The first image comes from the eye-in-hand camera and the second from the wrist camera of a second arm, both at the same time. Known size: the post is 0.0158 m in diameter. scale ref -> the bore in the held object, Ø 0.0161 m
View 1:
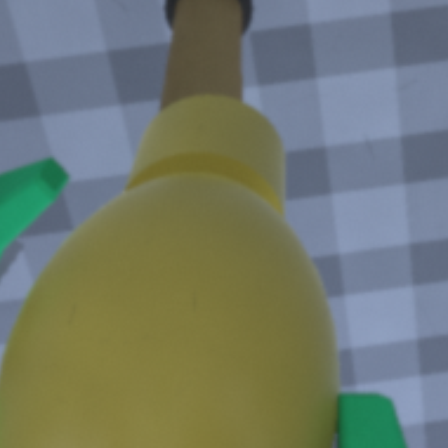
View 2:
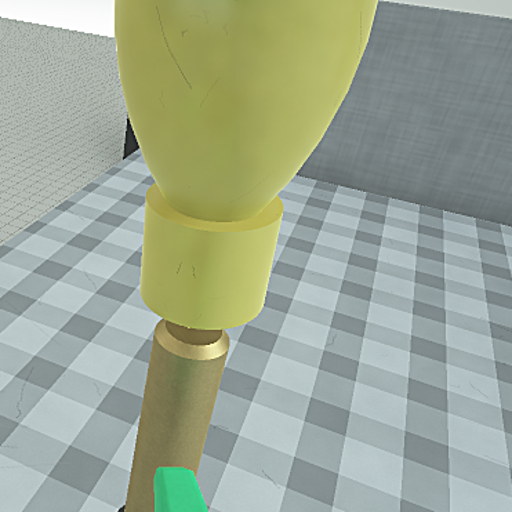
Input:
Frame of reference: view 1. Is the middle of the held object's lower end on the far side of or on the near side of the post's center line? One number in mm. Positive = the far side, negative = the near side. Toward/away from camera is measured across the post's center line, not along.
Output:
-1.2

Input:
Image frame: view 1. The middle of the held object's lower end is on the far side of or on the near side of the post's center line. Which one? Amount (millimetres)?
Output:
1.2 mm to the near side

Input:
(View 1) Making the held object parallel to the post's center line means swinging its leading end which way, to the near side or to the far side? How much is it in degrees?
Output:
2° to the near side

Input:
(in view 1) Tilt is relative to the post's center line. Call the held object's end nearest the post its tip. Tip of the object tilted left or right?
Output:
Right

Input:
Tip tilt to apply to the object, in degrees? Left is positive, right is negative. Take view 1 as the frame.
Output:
+3°

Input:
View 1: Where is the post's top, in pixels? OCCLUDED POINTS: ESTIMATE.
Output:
[198, 146]

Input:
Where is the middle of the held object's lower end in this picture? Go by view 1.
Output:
[212, 161]

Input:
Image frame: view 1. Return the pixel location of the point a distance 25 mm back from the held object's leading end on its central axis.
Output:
[198, 240]

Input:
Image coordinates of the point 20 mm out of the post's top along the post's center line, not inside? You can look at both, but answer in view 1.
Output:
[194, 208]

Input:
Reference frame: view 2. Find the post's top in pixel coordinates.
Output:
[193, 327]

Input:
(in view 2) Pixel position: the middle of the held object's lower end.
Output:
[201, 293]

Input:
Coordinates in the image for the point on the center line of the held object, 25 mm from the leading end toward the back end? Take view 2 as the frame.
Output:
[216, 178]

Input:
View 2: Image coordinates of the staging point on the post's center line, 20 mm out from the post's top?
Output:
[211, 242]

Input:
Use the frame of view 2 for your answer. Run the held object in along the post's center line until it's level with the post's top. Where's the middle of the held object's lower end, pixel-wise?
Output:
[195, 320]

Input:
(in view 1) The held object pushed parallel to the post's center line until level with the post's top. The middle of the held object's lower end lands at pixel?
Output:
[213, 141]

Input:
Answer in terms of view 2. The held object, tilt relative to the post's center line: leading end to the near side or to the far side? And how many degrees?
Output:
2° to the far side

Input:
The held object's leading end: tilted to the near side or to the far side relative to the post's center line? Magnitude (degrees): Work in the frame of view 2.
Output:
2° to the far side
